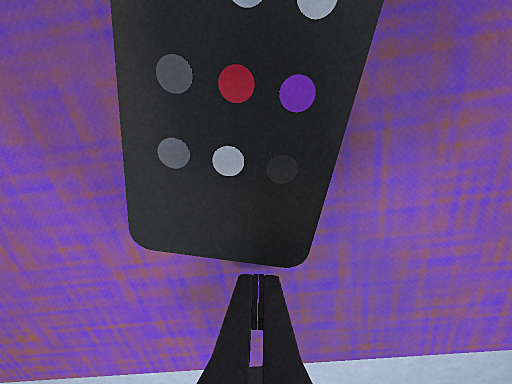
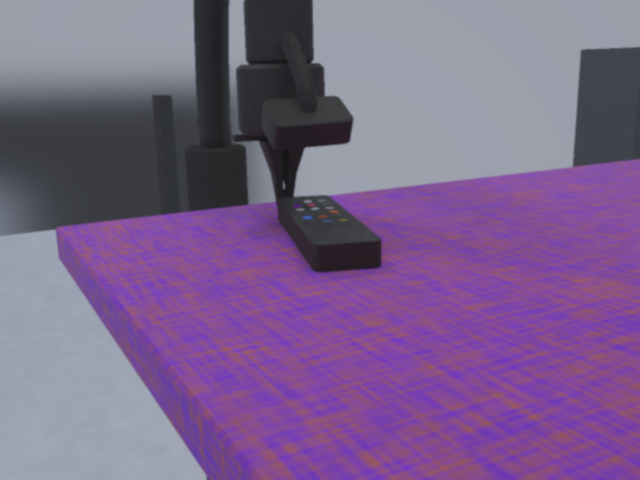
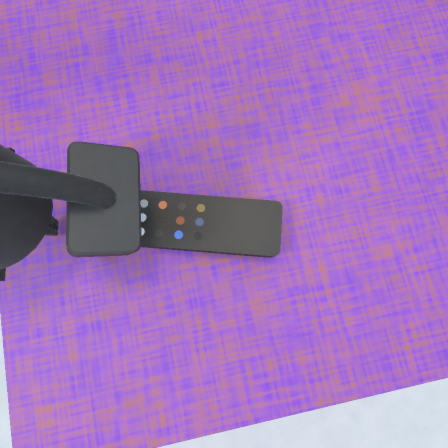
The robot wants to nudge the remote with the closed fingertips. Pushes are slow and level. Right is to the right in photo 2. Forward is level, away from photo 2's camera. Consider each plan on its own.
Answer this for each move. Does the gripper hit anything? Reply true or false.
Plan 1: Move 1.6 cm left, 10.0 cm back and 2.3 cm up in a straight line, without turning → true
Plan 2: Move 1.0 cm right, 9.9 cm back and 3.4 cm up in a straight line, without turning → true
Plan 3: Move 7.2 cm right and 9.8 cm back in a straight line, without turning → true
